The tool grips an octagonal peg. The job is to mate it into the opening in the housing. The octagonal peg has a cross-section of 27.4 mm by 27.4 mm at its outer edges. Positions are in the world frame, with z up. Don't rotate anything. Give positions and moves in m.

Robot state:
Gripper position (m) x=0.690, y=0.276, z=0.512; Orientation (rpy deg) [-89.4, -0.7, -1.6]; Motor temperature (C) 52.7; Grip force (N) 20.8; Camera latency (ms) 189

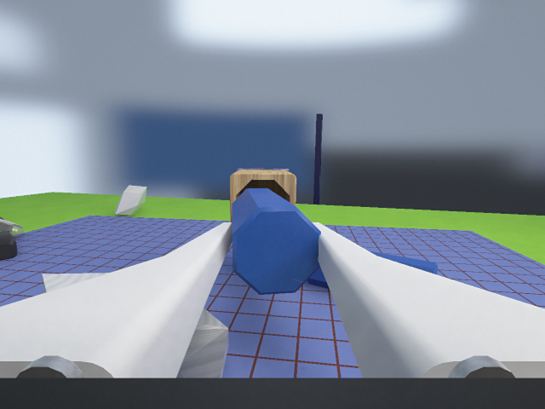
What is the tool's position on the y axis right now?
0.276 m
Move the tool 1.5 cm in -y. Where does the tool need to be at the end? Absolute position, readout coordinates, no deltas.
x=0.690, y=0.261, z=0.512
